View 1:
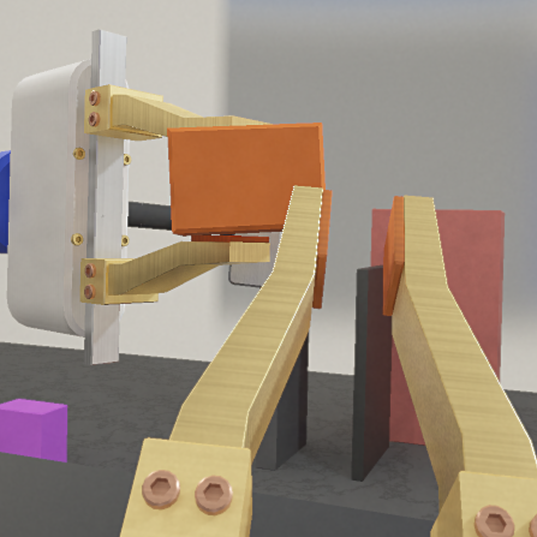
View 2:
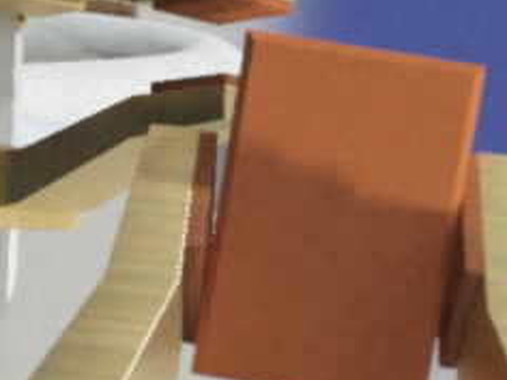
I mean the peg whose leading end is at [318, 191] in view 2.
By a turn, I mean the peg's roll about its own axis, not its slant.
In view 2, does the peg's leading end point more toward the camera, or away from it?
Away
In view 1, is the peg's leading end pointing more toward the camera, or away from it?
Toward
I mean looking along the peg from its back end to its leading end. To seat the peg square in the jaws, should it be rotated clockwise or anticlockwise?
Anticlockwise
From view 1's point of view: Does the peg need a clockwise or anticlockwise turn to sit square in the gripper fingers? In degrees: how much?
Clockwise, 4°
